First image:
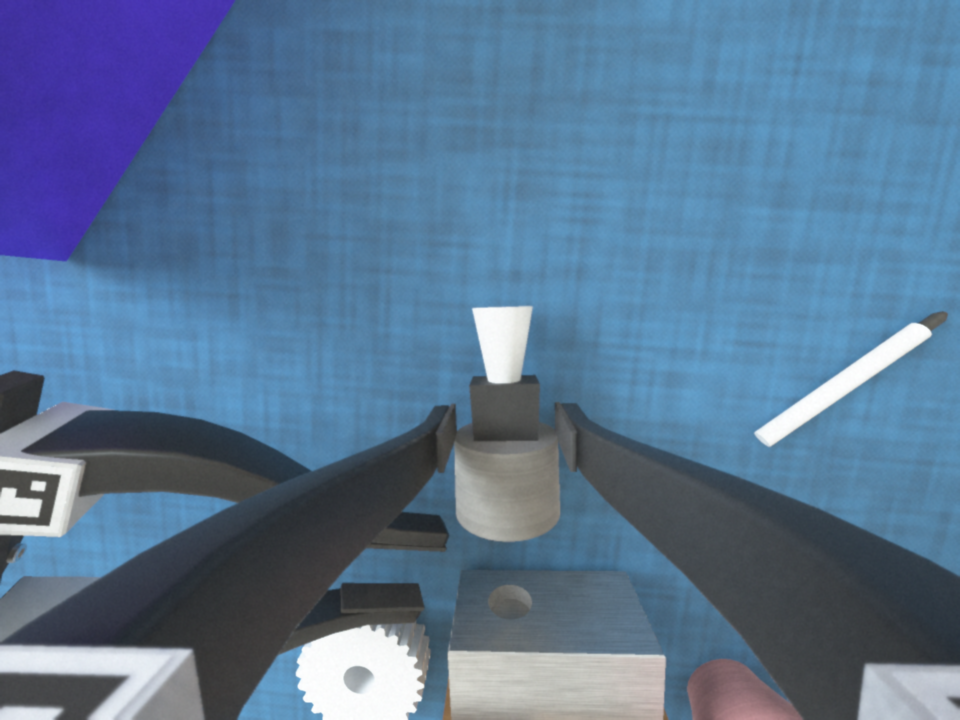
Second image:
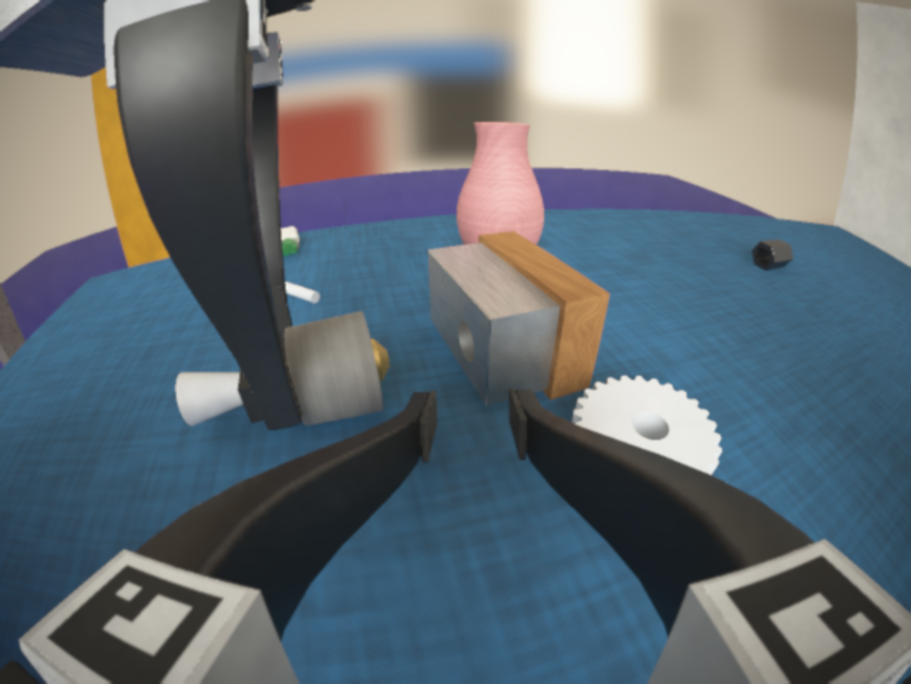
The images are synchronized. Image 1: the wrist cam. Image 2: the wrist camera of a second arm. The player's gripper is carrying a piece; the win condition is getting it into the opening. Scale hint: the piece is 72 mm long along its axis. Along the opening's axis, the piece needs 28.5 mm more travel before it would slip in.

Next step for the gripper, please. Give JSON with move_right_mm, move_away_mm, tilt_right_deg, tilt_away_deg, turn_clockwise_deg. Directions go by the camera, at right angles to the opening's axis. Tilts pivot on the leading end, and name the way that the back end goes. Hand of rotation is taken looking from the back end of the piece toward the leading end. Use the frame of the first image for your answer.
{"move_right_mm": 0.0, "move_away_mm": -0.1, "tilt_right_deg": 0, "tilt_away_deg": 0, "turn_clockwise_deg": 0}
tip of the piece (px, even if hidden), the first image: [507, 524]
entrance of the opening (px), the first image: [510, 601]
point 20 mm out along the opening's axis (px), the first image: [508, 548]
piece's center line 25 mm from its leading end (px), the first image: [506, 453]
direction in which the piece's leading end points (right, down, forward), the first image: [0.03, 0.99, 0.14]
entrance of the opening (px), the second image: [466, 341]
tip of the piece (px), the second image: [387, 357]
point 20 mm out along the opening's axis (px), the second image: [411, 352]
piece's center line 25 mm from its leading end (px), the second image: [315, 372]
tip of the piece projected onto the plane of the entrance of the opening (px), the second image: [466, 341]
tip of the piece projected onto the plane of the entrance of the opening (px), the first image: [509, 600]
